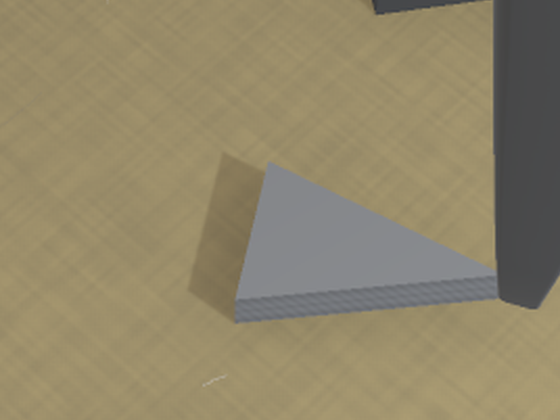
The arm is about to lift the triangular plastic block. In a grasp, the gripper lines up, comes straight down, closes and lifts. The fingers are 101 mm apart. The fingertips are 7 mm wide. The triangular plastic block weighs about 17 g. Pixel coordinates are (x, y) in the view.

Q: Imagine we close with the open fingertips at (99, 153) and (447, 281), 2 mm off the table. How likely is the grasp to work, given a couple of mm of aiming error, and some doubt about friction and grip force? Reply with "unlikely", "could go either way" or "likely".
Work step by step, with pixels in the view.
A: Way in: a finger hits the triangular plastic block at (460, 253).
Answer: unlikely
